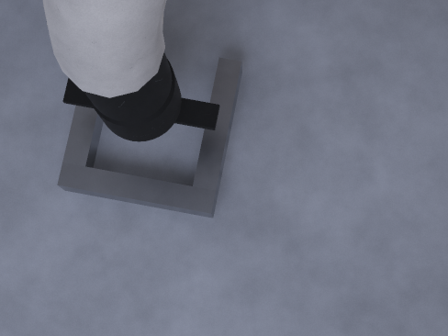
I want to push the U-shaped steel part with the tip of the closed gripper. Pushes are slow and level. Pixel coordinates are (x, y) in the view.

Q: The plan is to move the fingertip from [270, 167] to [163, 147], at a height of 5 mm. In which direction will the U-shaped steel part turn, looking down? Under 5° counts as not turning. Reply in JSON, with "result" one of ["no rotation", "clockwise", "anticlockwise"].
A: {"result": "no rotation"}
